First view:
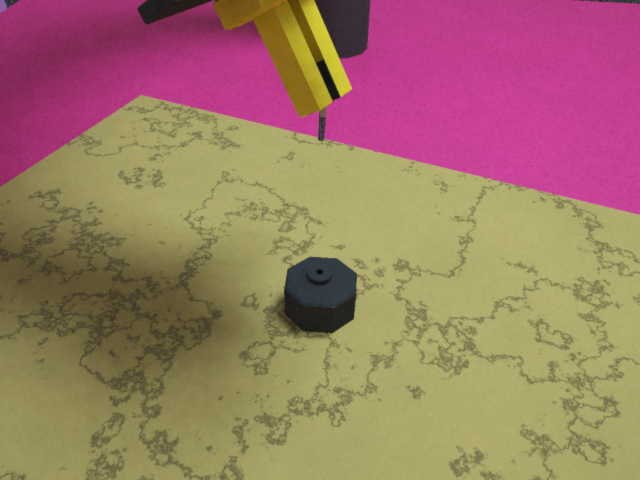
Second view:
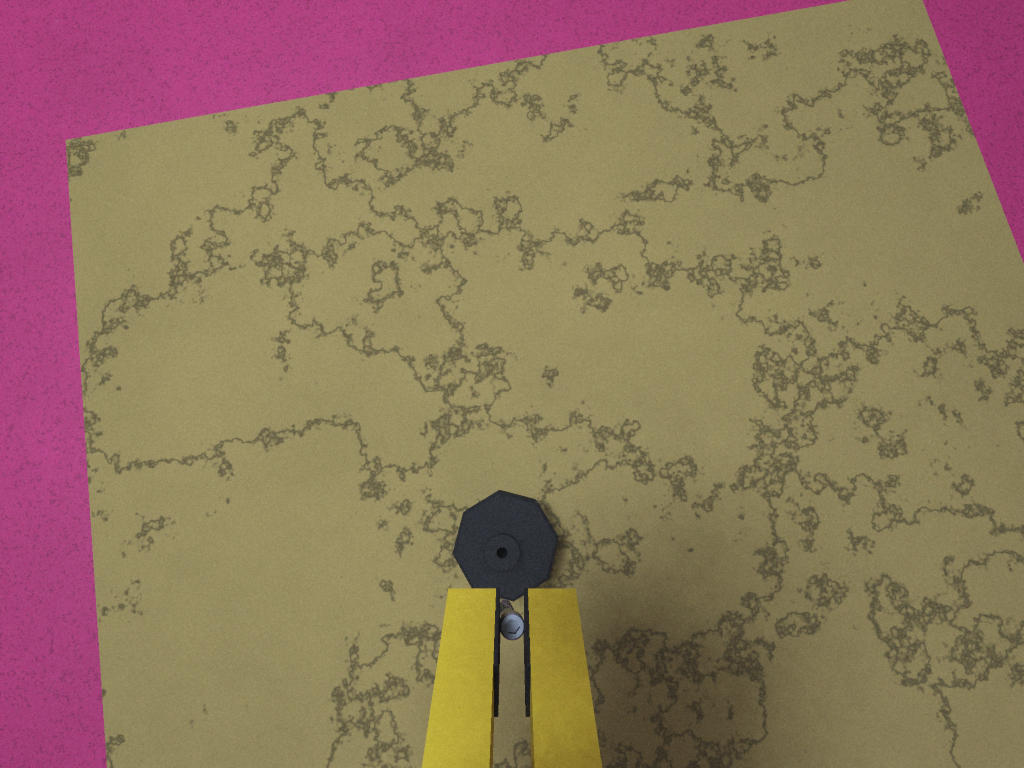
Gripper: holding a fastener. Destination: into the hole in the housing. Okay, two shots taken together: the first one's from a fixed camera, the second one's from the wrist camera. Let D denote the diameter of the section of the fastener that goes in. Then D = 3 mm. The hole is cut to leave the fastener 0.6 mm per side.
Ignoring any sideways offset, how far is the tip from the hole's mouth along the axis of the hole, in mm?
81.1 mm
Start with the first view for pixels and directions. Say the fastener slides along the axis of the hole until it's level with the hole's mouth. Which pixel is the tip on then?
x=317, y=274
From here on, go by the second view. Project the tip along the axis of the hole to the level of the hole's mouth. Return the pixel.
x=507, y=553
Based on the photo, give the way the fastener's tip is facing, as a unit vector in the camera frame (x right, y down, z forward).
[-0.07, 0.25, 0.97]
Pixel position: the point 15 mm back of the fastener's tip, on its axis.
x=509, y=618
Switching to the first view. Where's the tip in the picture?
x=320, y=139
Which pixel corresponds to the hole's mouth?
x=319, y=271
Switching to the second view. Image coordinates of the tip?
x=504, y=606
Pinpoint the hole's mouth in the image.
x=501, y=553
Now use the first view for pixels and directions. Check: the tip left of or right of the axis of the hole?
Left
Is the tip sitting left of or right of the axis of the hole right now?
Left
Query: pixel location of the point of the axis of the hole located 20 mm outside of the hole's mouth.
x=320, y=243
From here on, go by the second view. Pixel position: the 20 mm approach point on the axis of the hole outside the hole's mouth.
x=500, y=561
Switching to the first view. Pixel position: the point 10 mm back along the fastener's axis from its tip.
x=322, y=119
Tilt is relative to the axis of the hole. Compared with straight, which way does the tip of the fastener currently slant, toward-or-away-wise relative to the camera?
Away from the camera
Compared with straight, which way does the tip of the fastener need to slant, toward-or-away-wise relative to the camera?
Toward the camera
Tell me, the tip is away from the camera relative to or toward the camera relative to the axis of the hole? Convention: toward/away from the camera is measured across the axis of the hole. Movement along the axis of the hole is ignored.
Toward
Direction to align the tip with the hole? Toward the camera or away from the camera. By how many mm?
Away, 1.8 mm
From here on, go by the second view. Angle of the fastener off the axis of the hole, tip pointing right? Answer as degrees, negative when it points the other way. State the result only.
-4.0
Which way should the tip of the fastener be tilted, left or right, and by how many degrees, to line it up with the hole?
Right, 4.0 degrees
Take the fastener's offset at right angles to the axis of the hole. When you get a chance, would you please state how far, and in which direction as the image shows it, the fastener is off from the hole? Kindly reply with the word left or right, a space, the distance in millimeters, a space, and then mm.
right 2.2 mm
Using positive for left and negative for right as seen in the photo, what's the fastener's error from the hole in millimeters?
-2.2 mm
